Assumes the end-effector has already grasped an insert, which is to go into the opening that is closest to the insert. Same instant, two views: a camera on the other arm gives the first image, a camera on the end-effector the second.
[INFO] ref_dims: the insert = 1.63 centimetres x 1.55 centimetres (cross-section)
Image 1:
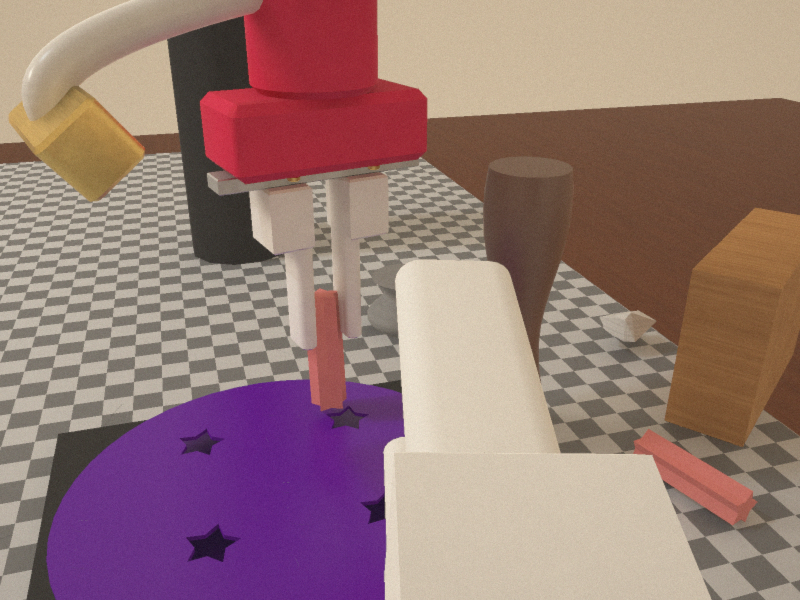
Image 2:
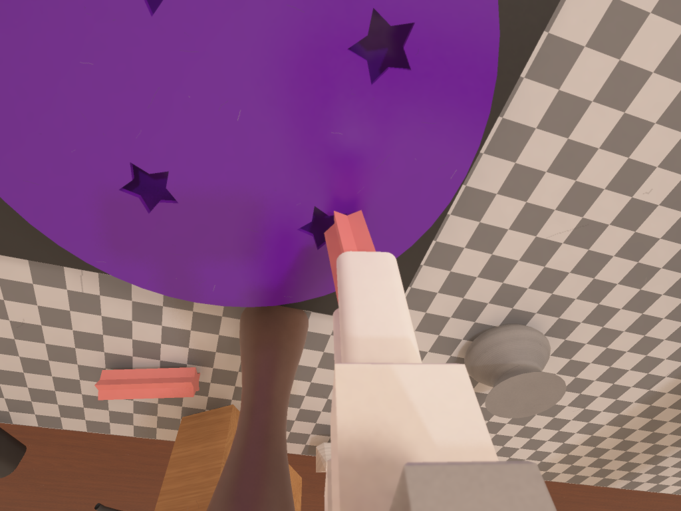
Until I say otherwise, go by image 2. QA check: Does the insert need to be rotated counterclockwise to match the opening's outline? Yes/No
No
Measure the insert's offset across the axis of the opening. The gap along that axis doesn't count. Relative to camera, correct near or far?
Far
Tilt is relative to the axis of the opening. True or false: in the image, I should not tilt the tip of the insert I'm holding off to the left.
True
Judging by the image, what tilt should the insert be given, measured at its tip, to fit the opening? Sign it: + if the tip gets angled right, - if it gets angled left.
5.9°
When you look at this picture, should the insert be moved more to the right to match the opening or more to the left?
left
